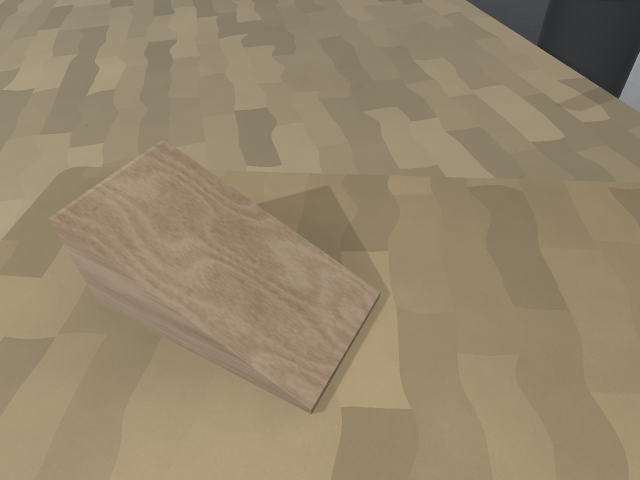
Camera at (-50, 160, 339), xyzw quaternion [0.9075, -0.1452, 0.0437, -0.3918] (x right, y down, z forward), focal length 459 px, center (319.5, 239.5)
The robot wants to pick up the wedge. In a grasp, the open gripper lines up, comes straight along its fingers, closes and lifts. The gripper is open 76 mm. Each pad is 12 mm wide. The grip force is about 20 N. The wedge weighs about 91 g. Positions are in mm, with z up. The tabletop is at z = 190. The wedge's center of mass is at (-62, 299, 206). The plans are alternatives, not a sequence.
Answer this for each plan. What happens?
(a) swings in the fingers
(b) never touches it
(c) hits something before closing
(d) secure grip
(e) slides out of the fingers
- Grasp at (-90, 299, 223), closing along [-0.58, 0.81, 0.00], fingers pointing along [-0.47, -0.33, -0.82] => e
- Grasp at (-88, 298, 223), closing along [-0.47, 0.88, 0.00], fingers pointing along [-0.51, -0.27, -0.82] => e
